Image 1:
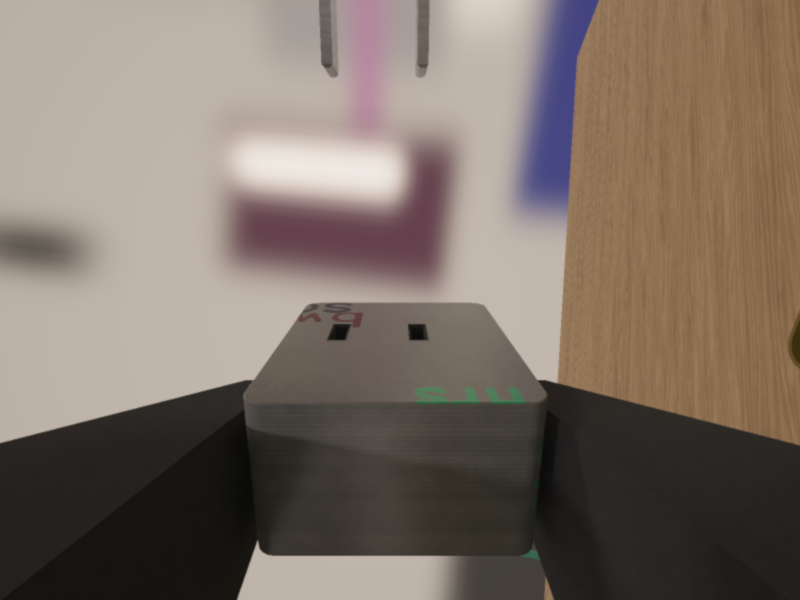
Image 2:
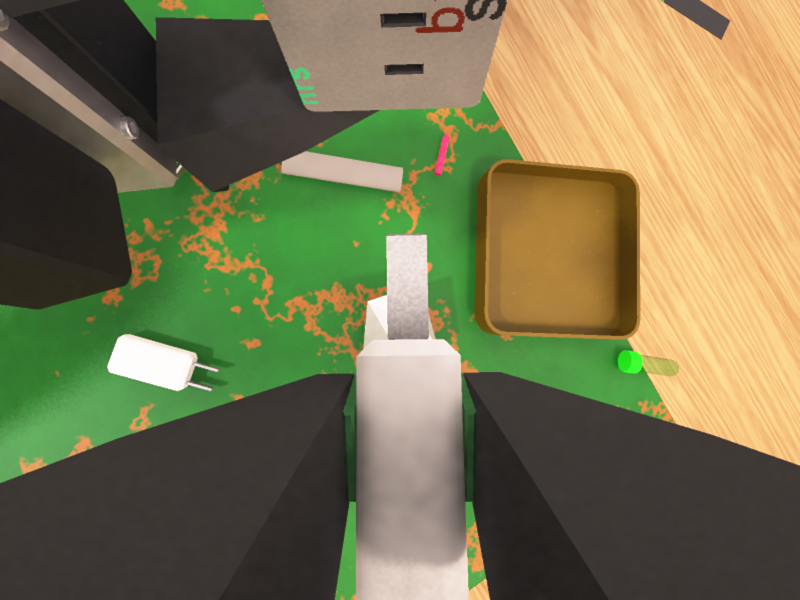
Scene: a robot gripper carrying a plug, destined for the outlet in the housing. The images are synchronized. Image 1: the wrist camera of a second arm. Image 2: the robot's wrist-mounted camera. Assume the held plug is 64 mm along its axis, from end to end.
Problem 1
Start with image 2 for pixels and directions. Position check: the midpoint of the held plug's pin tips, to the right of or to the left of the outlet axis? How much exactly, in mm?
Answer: 0 mm
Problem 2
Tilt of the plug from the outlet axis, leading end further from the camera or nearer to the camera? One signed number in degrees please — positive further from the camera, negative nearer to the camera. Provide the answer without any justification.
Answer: 0
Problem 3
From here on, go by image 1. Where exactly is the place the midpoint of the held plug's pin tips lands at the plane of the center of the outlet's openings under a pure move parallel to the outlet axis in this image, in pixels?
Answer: (378, 331)
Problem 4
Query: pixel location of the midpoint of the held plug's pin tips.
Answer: (376, 72)
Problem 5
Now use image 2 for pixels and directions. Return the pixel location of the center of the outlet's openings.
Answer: (403, 46)
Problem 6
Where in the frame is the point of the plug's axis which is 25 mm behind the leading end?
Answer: (408, 392)
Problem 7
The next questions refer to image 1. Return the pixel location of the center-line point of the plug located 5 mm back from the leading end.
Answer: (375, 32)
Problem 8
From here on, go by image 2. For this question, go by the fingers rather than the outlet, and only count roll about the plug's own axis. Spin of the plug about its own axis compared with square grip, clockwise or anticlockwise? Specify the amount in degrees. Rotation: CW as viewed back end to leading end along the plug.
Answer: 0°
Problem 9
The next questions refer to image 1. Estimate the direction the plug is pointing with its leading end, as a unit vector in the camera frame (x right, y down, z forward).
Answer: [0.00, 0.97, 0.26]
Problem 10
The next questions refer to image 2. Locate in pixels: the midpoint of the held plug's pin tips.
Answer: (406, 245)
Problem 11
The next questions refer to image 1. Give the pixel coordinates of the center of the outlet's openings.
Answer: (378, 331)
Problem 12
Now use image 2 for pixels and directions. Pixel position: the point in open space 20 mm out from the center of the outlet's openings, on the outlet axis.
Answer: (405, 146)
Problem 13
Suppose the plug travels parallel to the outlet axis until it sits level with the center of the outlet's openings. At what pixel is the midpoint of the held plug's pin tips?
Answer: (403, 46)
